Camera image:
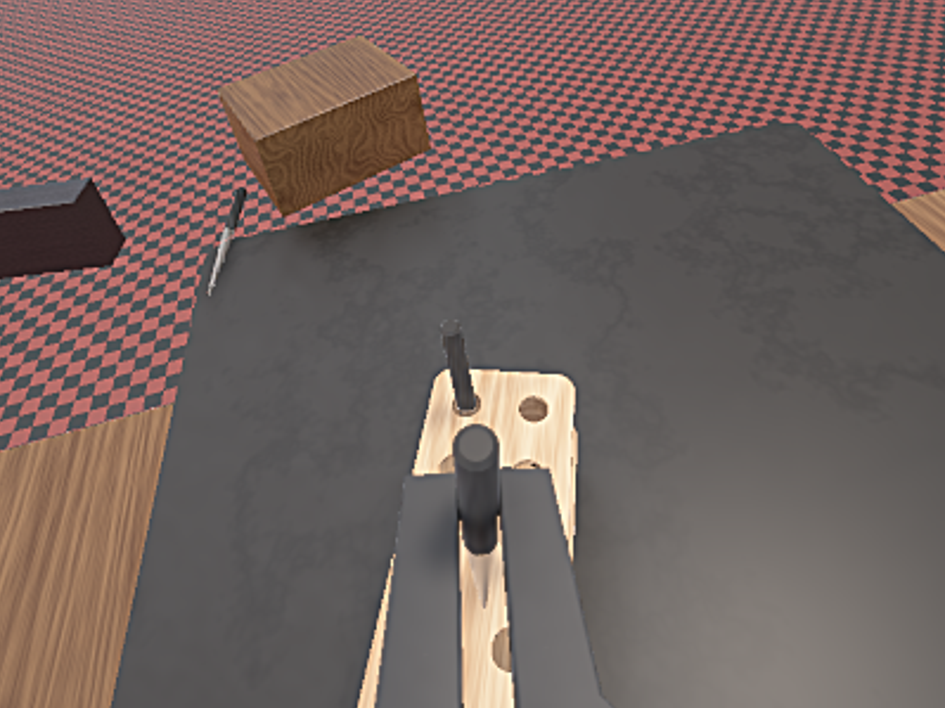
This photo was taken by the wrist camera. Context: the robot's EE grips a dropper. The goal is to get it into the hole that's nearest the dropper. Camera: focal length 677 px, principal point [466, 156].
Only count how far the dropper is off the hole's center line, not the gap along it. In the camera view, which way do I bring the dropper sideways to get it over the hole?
To the right
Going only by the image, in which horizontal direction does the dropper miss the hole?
Leftward
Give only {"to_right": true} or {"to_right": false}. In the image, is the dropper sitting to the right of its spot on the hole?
{"to_right": false}
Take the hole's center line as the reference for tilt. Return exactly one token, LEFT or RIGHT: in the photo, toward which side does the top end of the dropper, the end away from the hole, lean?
RIGHT
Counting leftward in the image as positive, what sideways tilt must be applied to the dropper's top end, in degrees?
3°
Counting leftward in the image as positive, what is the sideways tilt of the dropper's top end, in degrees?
-3°
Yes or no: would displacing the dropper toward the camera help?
Yes
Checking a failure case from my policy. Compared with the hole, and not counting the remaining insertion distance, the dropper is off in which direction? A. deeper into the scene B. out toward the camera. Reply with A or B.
A
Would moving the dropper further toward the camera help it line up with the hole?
Yes
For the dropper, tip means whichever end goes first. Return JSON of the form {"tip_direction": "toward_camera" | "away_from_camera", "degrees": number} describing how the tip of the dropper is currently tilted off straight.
{"tip_direction": "away_from_camera", "degrees": 10}
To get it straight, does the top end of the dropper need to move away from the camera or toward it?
Away
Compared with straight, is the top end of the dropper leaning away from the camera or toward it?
Toward
